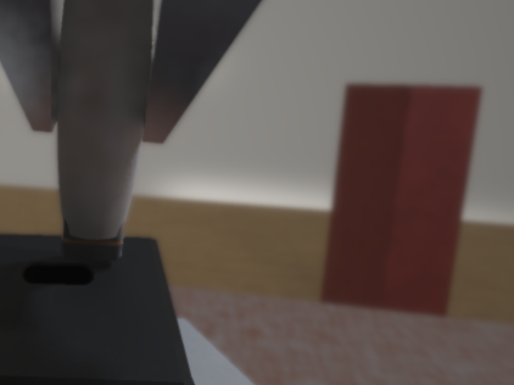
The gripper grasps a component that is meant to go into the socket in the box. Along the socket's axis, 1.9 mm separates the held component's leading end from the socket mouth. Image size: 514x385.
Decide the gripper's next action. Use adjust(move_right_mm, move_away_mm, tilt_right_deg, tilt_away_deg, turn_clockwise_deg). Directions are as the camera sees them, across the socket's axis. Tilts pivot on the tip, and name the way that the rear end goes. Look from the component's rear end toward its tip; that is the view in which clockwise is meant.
adjust(-5.1, -3.1, 0, 8, -2)
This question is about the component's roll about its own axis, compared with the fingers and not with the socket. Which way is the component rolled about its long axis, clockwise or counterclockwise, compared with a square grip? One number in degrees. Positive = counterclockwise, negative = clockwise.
7
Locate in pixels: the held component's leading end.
(91, 252)
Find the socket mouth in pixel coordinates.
(57, 273)
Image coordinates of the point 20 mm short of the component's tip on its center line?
(98, 150)
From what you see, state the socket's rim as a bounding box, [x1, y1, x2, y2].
[23, 263, 92, 283]
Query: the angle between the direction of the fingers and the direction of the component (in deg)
0
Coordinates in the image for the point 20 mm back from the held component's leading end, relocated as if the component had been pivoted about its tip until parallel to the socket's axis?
(97, 139)
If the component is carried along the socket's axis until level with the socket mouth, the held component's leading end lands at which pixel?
(90, 262)
